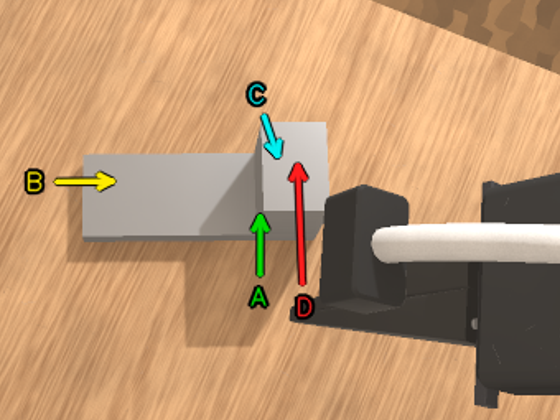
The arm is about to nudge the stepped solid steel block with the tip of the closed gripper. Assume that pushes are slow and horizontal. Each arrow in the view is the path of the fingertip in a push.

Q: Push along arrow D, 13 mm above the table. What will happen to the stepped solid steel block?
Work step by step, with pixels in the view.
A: The push goes from [302, 283] to [297, 165].
In the view, it goes mostly up.
The center of mass is at [242, 189]. Projected to the push's height, it's at [241, 193].
The push's line passes right of the center of mass.
Pushing up, right of the center of mass, turns it counterclockwise.
Answer: It slides, and turns counterclockwise by about 35° (seen from above).
